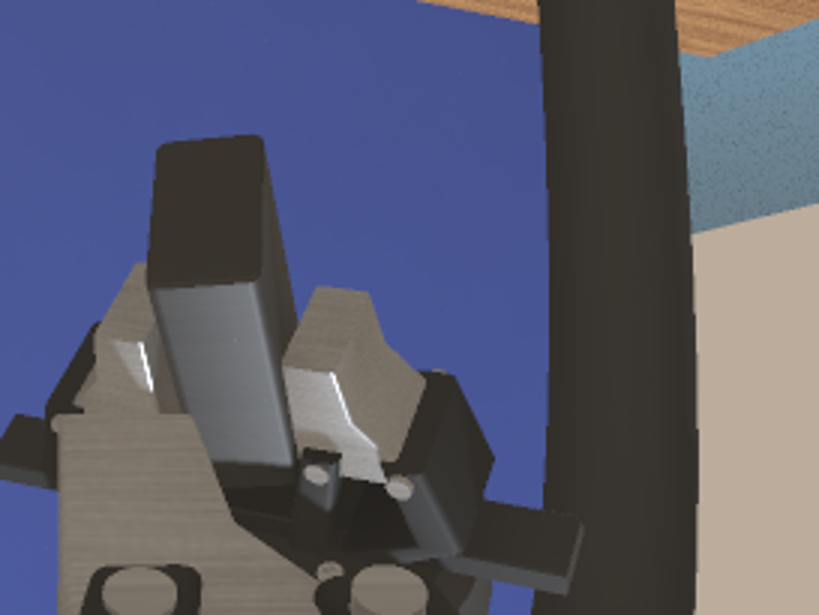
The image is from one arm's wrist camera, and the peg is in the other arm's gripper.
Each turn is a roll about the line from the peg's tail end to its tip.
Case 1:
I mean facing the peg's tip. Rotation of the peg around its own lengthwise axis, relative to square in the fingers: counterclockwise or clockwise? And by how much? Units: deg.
counterclockwise, 18 degrees
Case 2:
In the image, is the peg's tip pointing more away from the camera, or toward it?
toward
